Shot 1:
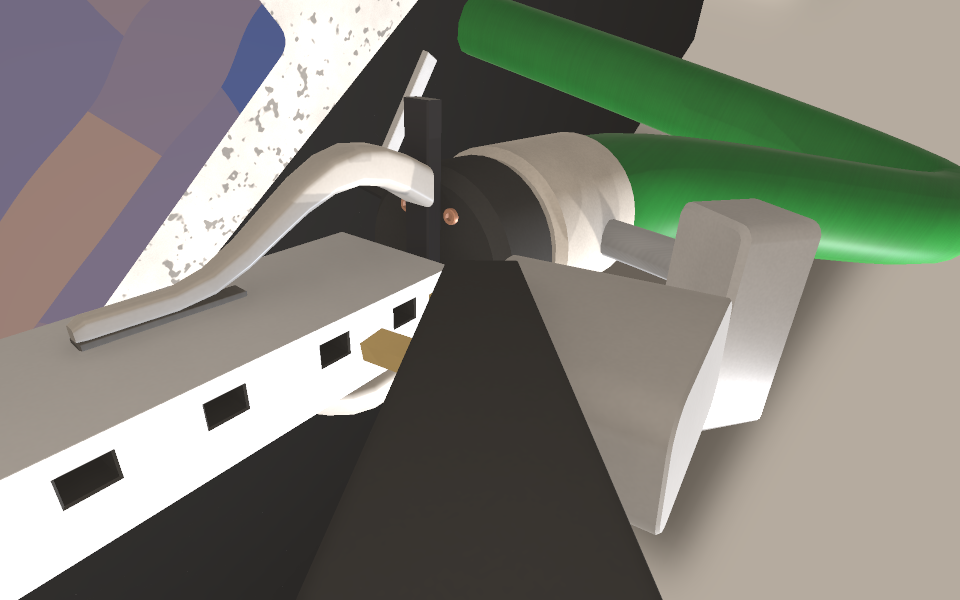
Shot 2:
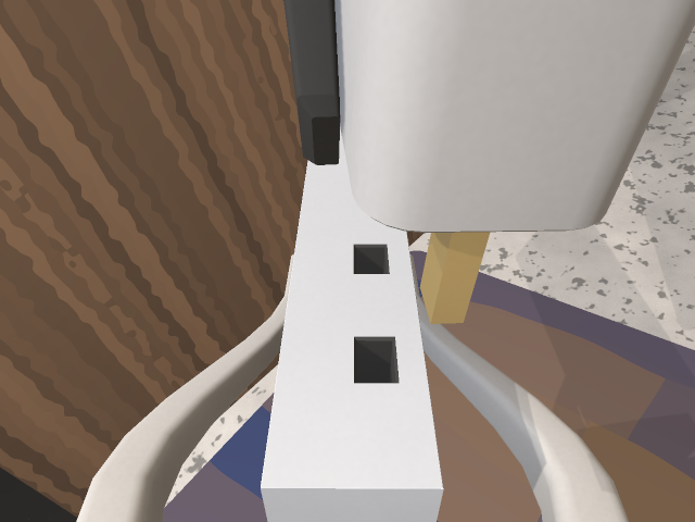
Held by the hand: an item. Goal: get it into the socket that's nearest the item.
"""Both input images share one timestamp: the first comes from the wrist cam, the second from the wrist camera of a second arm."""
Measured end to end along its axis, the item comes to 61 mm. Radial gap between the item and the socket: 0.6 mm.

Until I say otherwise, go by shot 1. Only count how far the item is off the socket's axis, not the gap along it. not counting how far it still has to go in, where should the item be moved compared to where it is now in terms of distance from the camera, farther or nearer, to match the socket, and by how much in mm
farther, 4 mm
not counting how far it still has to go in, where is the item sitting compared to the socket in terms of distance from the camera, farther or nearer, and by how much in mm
nearer, 4 mm
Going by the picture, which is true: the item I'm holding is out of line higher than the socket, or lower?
higher
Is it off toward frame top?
Yes
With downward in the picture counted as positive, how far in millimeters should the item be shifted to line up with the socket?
+5 mm
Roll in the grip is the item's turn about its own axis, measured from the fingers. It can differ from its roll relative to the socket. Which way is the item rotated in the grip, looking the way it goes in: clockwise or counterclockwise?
counterclockwise
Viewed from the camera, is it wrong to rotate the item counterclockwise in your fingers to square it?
Yes
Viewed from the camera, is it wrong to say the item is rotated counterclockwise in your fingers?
No
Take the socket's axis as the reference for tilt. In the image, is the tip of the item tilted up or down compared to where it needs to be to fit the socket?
down
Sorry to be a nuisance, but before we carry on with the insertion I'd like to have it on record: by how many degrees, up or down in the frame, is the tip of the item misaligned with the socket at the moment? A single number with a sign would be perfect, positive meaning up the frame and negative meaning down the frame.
-4°
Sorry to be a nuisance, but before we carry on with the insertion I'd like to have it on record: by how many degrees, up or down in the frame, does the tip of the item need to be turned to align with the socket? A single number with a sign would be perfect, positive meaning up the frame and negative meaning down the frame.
+4°
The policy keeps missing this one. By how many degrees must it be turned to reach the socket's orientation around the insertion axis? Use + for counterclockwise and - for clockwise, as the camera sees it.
-6°
